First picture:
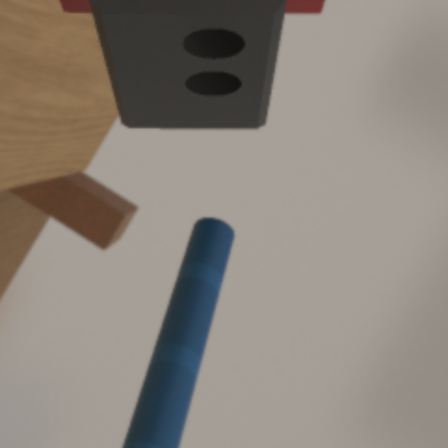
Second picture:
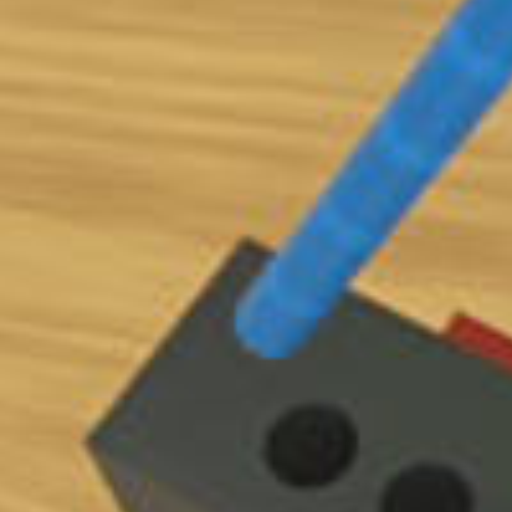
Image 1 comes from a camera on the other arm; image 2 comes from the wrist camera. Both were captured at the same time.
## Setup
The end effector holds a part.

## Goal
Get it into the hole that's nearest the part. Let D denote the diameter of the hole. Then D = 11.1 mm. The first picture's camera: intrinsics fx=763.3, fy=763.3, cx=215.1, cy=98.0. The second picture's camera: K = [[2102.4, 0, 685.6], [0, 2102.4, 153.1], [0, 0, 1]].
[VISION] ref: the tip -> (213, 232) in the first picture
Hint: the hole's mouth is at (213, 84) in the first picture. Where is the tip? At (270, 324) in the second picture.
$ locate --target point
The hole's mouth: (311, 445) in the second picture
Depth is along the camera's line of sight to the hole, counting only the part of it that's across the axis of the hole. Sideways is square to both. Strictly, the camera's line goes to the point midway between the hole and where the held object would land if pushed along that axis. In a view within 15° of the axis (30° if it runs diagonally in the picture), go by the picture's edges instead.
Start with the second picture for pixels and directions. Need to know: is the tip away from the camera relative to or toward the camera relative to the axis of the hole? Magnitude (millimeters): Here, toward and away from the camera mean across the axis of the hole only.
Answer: toward, 0.2 mm
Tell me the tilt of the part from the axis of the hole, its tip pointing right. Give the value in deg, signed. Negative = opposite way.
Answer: -26
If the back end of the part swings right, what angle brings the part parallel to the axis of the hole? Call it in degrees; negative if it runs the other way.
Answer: -26
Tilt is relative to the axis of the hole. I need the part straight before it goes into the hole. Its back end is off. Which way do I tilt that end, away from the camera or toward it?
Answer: Away from the camera.
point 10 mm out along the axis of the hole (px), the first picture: (213, 131)
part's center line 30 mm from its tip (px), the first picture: (169, 383)
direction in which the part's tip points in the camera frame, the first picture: [0.22, -0.62, 0.75]
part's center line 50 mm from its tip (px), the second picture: (455, 84)
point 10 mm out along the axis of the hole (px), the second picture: (298, 406)
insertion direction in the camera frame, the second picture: [0.00, 0.55, 0.83]
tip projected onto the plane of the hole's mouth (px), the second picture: (311, 447)
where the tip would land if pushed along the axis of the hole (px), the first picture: (214, 83)
